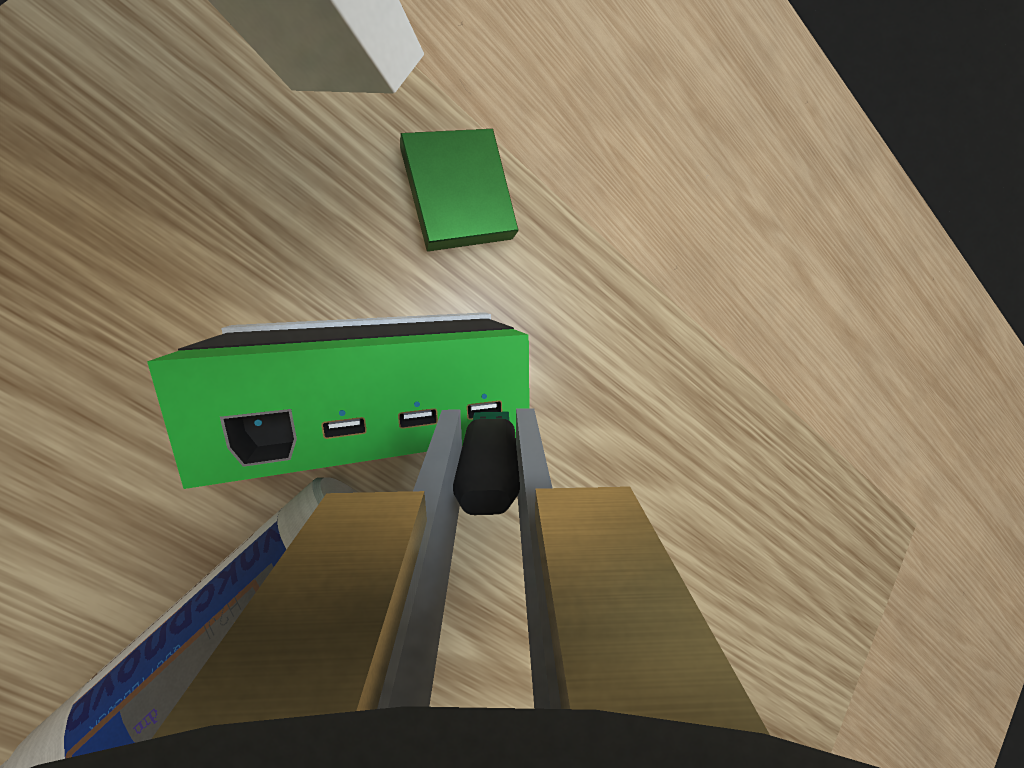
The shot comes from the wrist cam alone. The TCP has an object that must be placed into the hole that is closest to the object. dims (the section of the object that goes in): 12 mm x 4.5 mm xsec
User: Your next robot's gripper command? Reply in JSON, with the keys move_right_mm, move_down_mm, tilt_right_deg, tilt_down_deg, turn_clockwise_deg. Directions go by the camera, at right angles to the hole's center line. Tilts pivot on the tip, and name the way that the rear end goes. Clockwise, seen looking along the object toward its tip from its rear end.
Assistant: {"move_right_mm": 0.5, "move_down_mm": 1.0, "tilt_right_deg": 17, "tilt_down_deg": 0, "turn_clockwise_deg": 0}
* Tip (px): (491, 417)
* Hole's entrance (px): (484, 409)
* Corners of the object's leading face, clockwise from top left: (474, 412), (508, 411), (509, 423), (474, 424)
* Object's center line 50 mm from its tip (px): (485, 496)
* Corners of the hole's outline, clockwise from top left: (467, 405), (500, 401), (501, 414), (468, 418)
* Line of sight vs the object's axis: 20°
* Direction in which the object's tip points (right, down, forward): [-0.03, -0.26, 0.97]
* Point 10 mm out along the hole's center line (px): (491, 418)
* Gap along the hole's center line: 12 mm
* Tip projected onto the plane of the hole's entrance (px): (483, 407)
